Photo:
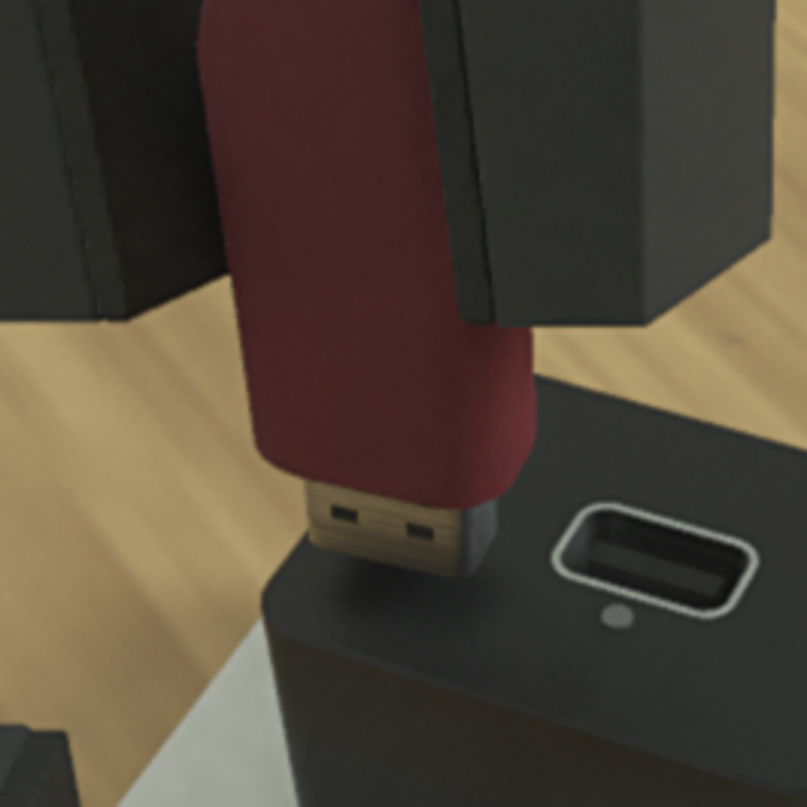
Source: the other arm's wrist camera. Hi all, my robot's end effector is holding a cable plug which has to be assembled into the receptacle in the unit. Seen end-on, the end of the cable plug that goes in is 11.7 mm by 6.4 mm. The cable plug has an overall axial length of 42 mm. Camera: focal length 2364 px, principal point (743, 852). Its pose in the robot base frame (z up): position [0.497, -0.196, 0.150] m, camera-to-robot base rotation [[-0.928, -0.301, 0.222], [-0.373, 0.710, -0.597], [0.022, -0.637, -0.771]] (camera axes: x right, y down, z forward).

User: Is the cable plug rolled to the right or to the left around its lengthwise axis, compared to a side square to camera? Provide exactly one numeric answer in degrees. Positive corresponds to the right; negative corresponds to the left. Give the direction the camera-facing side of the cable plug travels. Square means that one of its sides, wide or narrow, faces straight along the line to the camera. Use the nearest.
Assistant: -24
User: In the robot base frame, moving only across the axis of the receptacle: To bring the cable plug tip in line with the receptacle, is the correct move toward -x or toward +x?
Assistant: -x
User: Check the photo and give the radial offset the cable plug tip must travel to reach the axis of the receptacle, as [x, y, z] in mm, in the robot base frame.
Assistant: [-15.3, -6.7, 0.0]
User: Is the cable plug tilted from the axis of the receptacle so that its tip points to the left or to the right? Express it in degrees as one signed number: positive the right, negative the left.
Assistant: -1
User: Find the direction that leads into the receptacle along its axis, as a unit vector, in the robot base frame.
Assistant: [0.00, 0.00, -1.00]
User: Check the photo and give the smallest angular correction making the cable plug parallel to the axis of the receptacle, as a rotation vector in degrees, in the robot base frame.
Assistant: [-1, 1, 0]
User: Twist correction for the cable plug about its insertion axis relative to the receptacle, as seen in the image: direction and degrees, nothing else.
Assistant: clockwise 6°
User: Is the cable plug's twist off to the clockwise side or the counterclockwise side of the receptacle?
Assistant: counterclockwise
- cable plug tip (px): (403, 534)
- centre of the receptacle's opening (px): (655, 559)
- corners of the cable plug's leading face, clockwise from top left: (339, 484), (503, 522), (470, 585), (302, 546)
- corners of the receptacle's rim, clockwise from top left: (593, 503), (758, 551), (719, 618), (550, 567)
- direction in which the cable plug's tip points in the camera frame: [-0.05, 0.64, 0.77]
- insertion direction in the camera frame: [-0.02, 0.64, 0.77]
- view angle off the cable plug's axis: 47°
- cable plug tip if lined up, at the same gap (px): (654, 533)
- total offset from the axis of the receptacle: 16.7 mm
